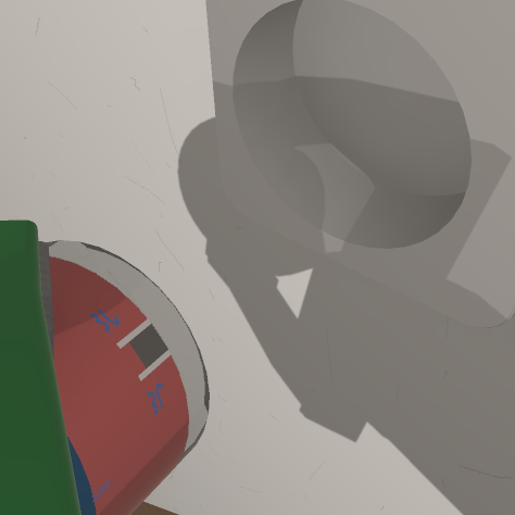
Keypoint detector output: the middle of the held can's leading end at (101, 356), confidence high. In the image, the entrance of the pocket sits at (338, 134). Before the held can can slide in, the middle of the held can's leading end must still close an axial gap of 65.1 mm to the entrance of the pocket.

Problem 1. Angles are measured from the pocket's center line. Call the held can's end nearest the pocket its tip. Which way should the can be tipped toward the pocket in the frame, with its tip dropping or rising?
rising
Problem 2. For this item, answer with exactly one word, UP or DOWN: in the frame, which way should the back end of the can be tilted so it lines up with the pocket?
DOWN
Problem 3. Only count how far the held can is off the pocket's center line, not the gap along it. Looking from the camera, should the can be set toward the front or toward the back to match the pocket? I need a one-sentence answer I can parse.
It should be set toward the front.
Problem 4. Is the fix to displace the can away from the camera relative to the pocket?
No
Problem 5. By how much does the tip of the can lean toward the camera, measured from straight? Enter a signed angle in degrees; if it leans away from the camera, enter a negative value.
-23°
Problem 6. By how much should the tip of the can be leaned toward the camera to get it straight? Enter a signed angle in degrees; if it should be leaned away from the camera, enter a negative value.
23°
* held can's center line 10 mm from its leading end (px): (68, 383)
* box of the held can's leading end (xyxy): [13, 247, 204, 453]
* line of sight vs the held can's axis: 49 degrees
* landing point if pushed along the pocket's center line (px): (332, 158)
